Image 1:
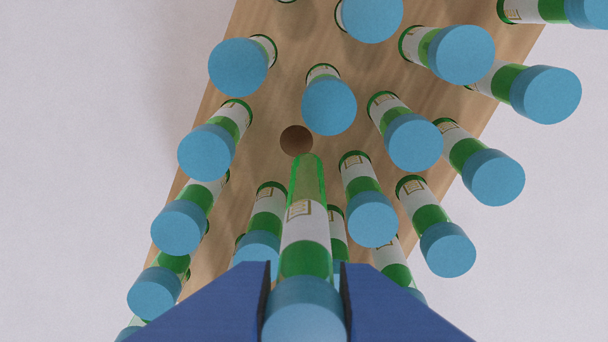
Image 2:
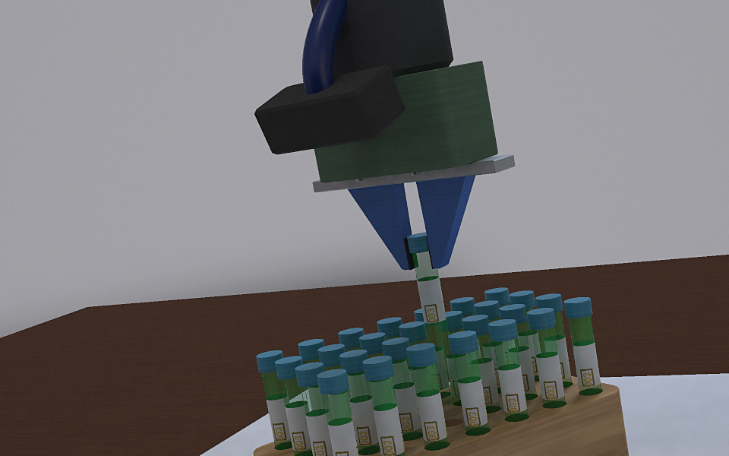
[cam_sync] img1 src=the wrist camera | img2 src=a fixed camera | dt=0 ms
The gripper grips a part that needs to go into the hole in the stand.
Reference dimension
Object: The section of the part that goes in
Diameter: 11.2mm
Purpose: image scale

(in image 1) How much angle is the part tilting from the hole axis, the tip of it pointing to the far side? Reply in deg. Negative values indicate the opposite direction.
+1

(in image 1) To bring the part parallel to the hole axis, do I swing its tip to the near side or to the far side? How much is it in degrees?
Near side, 1 deg

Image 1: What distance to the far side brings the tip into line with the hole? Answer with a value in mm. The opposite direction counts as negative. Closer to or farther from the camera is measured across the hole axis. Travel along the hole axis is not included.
-6.7
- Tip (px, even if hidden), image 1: (307,167)
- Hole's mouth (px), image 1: (296,141)
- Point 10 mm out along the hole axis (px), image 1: (295,149)
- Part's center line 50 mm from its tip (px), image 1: (306,232)
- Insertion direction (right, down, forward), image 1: [0.01, -0.34, 0.94]
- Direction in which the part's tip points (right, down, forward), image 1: [0.01, -0.32, 0.95]
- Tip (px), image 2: (449,401)
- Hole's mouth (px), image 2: (451,422)
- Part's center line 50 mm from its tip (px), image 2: (432,306)
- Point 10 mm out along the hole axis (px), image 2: (448,403)
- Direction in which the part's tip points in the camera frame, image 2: [0.18, 0.98, 0.12]
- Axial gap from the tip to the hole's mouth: 8.5 mm
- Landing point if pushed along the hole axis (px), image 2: (452,417)
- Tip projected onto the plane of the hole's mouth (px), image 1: (307,159)

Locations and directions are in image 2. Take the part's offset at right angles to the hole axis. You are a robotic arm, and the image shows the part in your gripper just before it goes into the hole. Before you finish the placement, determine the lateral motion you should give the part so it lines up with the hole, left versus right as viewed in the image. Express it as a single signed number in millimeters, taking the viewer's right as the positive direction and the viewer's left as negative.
-0.9 mm

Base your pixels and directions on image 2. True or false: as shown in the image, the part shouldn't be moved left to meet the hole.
False

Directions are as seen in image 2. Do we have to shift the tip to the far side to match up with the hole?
No

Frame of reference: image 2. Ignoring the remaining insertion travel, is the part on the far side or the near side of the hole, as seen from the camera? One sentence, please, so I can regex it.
It is on the far side.

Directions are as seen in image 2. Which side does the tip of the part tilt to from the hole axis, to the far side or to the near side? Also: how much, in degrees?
Far side, 1 deg
